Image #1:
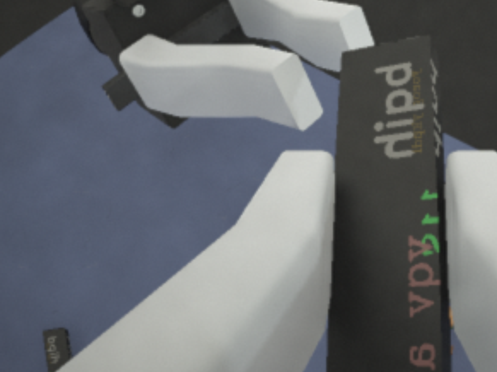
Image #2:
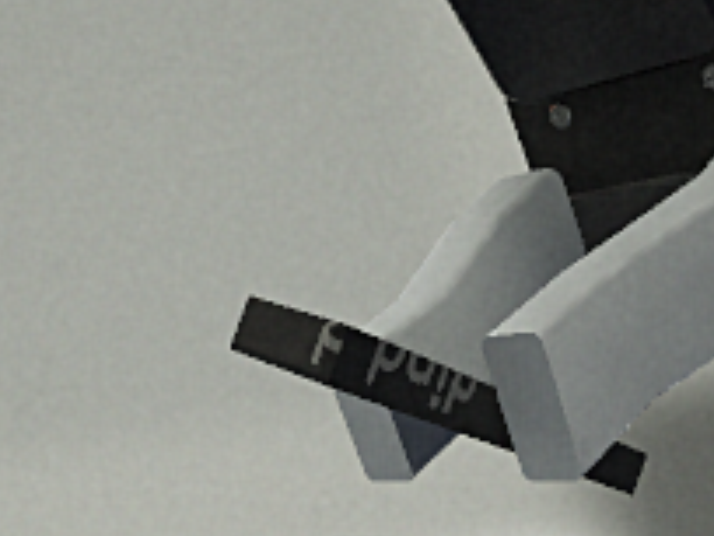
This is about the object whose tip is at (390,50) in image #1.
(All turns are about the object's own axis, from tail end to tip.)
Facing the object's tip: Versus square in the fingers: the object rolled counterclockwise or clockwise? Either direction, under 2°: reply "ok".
clockwise
